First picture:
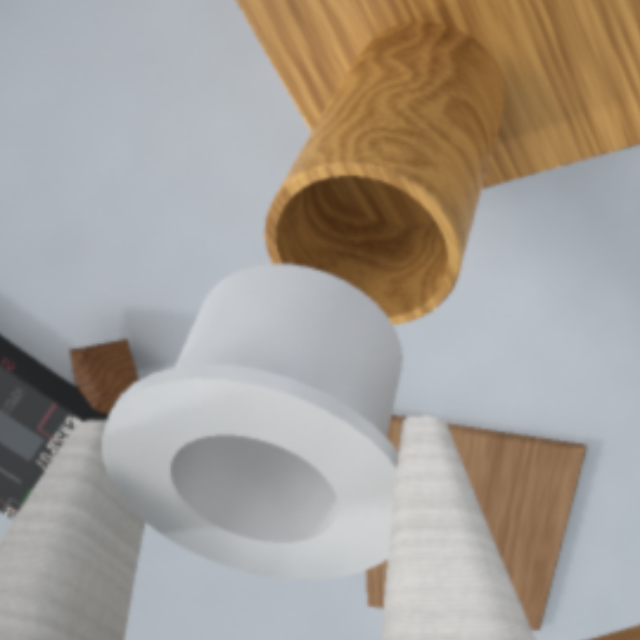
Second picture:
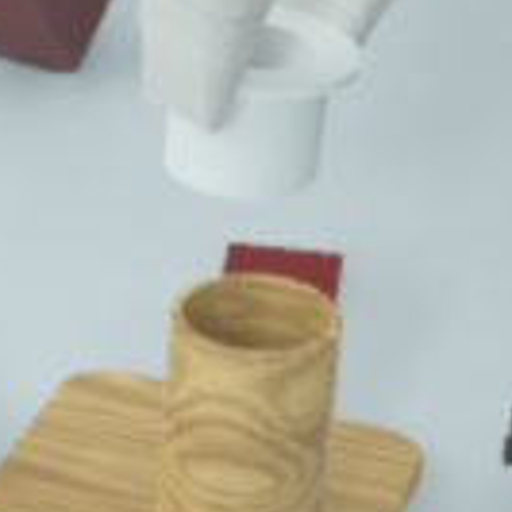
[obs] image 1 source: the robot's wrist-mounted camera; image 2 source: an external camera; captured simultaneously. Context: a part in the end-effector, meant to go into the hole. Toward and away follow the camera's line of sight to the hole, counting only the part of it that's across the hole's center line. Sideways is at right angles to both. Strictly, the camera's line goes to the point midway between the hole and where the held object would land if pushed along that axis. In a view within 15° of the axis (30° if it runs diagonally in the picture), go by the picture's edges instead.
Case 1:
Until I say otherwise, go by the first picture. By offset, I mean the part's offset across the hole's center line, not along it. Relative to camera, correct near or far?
Far
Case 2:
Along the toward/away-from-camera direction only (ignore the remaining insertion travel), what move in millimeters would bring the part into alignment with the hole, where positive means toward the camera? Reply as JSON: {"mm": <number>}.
{"mm": -5}
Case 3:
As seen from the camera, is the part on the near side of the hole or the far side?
near
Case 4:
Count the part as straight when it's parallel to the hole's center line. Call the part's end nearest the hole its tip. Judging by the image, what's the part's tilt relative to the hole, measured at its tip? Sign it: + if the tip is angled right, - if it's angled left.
-2°
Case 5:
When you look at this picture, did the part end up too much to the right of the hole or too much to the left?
left
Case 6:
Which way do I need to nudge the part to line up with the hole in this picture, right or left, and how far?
Right, 3 mm
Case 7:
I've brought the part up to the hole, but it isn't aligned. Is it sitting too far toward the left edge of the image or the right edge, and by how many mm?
The left edge, 3 mm
